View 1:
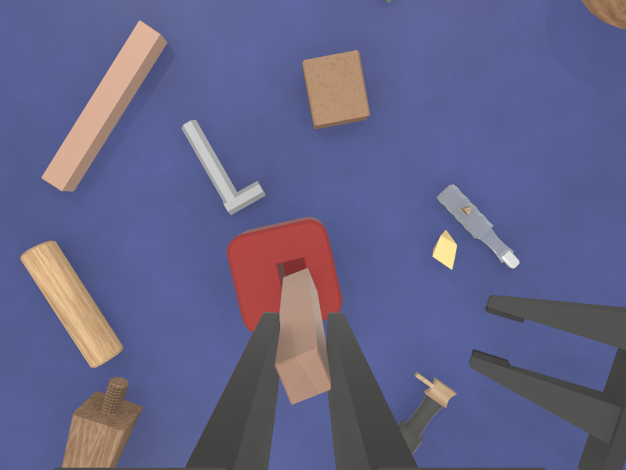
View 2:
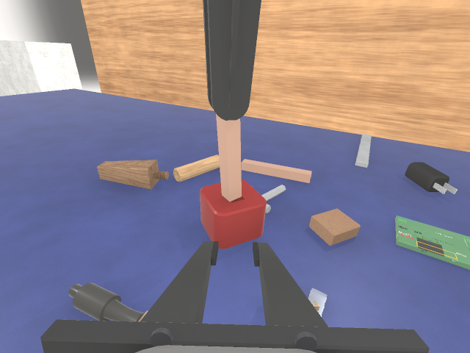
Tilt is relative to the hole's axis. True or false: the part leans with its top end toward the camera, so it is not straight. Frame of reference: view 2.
True
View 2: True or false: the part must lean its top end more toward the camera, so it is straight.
False
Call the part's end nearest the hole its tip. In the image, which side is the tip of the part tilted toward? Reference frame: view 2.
Right
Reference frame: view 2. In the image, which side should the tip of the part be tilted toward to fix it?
Left
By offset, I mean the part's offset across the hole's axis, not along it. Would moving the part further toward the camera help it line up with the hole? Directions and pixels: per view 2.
No
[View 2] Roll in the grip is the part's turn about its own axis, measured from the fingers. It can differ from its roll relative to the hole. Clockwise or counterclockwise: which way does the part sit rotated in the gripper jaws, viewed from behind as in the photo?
Counterclockwise
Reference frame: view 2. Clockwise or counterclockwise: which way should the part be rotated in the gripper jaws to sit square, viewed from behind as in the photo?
Clockwise
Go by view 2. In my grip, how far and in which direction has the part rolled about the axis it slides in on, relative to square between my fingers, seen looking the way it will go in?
22° counterclockwise
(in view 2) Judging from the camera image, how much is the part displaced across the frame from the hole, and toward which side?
3 mm toward the left
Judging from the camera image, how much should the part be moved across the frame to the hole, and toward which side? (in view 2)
3 mm toward the right
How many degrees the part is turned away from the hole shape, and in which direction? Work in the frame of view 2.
9° counterclockwise
